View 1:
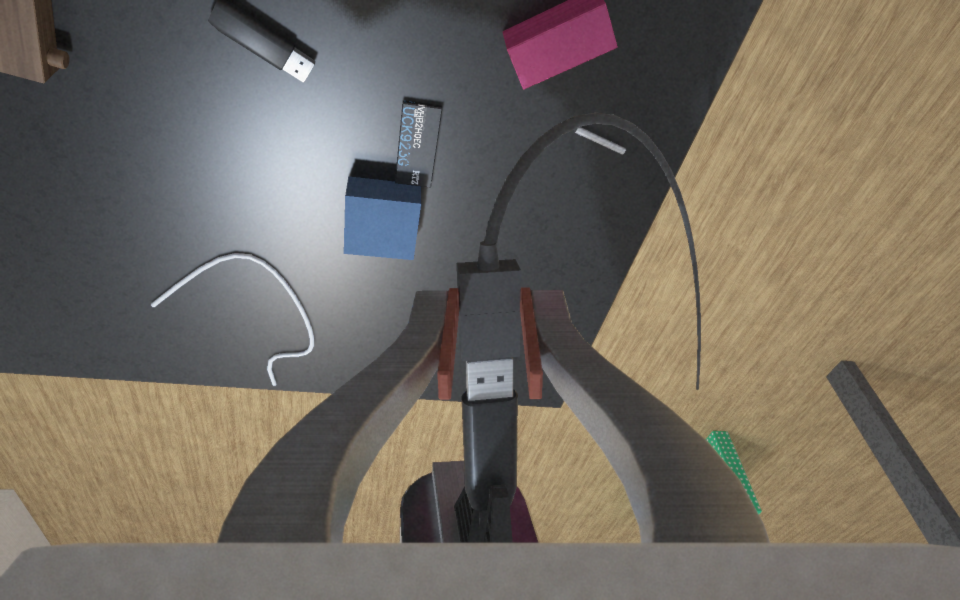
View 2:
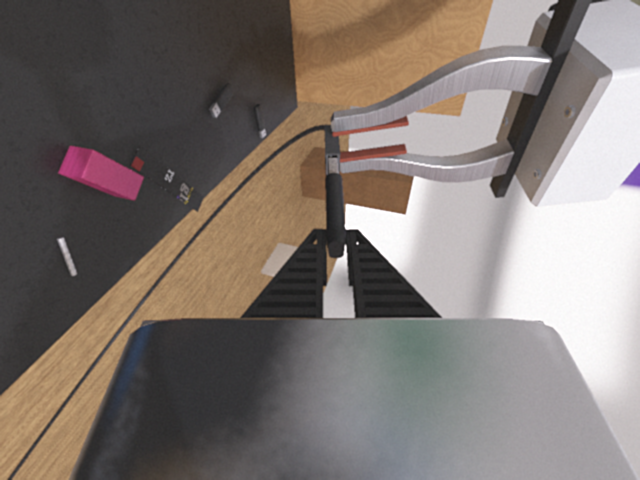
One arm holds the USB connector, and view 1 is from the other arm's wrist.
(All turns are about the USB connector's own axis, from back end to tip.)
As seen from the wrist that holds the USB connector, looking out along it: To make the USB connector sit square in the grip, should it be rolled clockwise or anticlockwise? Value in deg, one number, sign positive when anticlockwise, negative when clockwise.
-2
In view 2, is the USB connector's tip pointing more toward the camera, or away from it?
away
